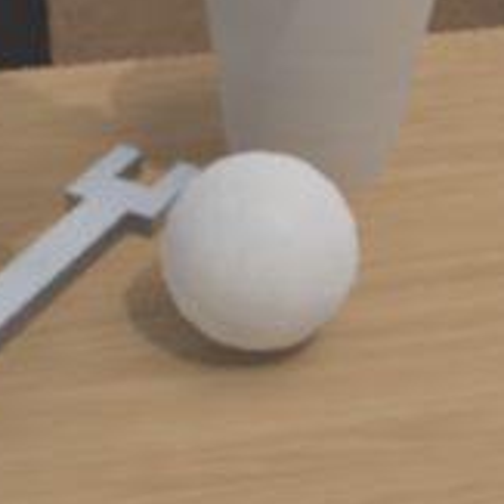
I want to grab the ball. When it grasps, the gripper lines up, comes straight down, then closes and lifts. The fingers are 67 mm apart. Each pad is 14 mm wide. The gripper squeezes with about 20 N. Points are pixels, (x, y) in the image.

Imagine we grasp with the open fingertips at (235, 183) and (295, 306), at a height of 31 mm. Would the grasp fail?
No.
